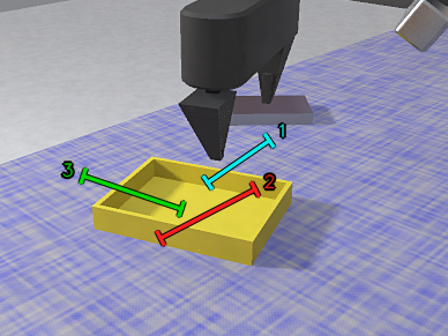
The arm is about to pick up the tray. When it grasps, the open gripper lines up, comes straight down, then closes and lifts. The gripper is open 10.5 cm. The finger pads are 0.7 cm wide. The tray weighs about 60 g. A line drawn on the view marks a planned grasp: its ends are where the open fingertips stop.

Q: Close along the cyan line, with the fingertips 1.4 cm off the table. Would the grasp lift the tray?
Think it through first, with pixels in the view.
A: Open fingertips: (207, 182) and (269, 140)
Way in: clear.
The fingers overlap it by 0.6 cm from their tips.
Width at the pads: 0.4 cm
Once gripped, the pads press on it about 5° from head-on.
Weight: about 60 g
Center of mass: (195, 209), 4.6 cm horizontally from the middle of where it's gripped
The pads can hold that.
Answer: Yes.
